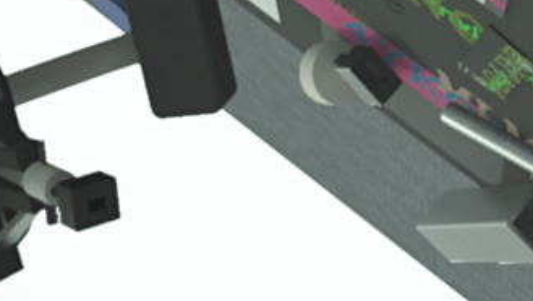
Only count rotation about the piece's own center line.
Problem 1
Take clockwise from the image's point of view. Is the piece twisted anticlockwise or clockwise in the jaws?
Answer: Clockwise
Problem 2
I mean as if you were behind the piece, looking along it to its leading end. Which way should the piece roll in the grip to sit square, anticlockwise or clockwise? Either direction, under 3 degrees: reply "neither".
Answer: Clockwise
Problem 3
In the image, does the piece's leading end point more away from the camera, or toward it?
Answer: Toward
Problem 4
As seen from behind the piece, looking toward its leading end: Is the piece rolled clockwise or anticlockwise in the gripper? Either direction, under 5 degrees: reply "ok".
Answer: Anticlockwise
